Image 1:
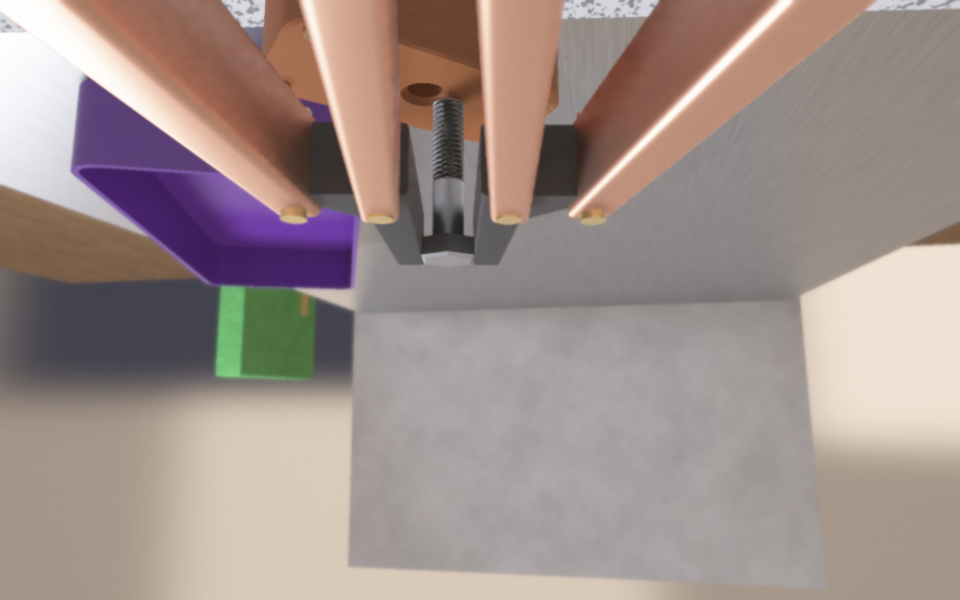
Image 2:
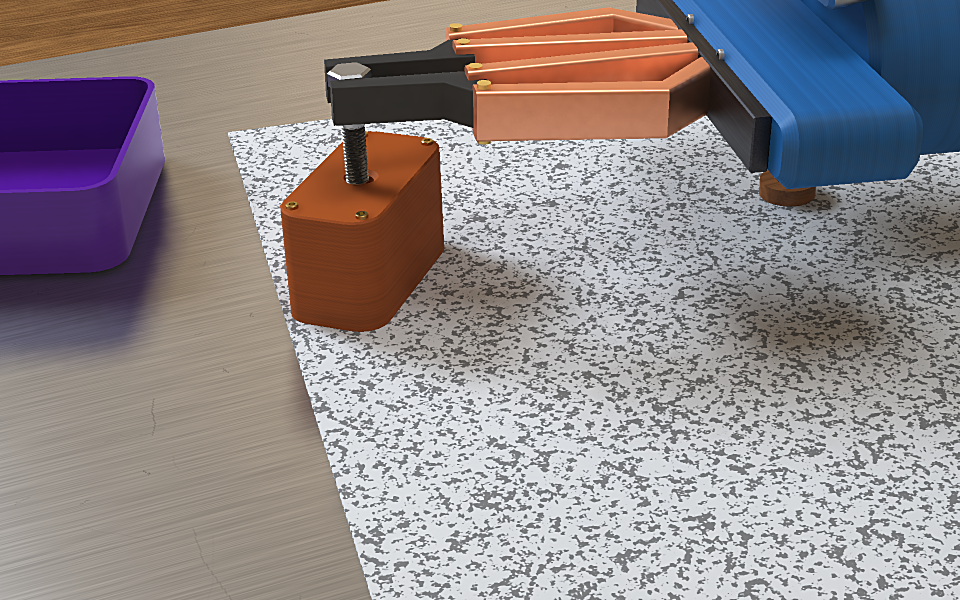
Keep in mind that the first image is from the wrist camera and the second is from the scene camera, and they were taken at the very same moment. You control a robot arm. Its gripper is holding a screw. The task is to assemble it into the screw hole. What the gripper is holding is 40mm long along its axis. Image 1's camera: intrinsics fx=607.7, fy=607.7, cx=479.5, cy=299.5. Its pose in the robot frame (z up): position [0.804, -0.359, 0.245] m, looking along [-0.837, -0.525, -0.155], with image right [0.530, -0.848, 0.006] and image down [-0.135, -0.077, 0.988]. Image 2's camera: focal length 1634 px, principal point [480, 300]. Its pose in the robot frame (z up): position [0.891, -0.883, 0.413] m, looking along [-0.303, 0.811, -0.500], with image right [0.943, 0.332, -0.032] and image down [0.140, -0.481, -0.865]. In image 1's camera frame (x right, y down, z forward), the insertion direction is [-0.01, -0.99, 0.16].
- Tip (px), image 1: [448, 104]
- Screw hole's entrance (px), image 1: [424, 95]
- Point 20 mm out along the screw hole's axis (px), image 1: [424, 172]
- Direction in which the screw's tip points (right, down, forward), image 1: [-0.01, -0.99, 0.16]
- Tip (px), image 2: [357, 180]
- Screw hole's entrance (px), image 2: [361, 176]
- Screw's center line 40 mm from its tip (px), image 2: [348, 70]
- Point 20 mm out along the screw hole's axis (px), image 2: [357, 122]
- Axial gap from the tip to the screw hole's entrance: 1 mm
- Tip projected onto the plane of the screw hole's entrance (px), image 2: [357, 184]
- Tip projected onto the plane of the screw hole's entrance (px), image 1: [448, 98]
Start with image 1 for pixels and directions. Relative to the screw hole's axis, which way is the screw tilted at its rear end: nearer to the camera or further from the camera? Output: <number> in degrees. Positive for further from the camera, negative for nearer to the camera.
0
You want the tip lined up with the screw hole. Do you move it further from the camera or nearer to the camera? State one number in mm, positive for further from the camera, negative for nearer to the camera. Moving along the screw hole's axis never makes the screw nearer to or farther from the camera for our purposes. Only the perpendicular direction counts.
-2
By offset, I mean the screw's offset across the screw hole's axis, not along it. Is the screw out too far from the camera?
Yes
